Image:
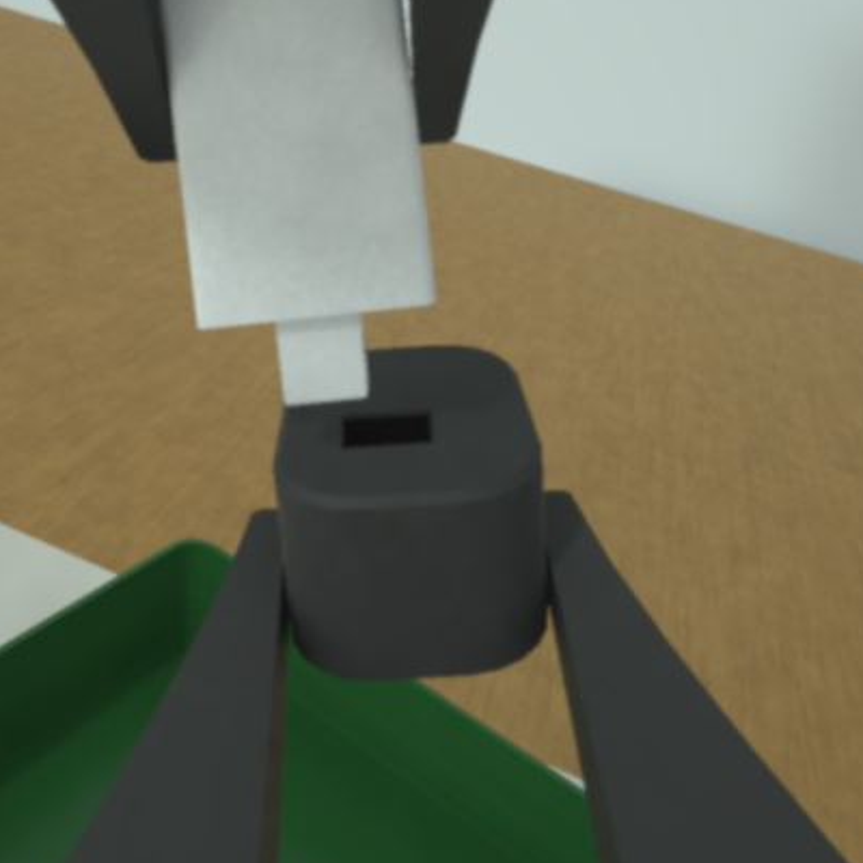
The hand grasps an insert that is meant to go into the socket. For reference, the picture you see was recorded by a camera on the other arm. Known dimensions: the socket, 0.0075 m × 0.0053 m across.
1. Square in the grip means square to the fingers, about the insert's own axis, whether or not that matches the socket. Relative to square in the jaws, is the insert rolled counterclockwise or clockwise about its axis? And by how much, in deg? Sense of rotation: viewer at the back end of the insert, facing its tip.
clockwise, 0.4°
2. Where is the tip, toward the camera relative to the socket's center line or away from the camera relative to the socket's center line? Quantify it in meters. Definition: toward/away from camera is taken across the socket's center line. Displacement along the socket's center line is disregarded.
toward, 0.003 m
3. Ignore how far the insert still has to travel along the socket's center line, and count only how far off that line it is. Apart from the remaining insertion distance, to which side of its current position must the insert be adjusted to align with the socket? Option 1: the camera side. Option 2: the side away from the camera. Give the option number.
2
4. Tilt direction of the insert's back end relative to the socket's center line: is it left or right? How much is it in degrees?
left, 1.4°
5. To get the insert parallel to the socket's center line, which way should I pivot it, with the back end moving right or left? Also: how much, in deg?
right, 1.4°
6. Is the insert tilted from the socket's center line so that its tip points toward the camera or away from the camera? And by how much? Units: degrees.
toward, 13.3°
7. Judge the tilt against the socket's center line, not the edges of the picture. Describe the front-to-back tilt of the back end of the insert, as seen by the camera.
Leaning away from the camera
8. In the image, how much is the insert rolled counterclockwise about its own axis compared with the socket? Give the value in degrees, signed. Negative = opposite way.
0.0
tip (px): (328, 395)
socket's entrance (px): (386, 428)
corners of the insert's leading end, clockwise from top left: (290, 393), (368, 385), (367, 397), (285, 405)
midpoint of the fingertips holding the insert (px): (299, 141)
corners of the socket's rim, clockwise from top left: (343, 416), (428, 411), (432, 440), (341, 446)
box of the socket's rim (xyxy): [341, 411, 432, 446]
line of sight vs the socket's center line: 62.2°
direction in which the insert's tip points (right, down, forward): [0.11, 0.99, 0.03]
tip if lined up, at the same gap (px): (382, 376)
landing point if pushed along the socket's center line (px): (333, 448)
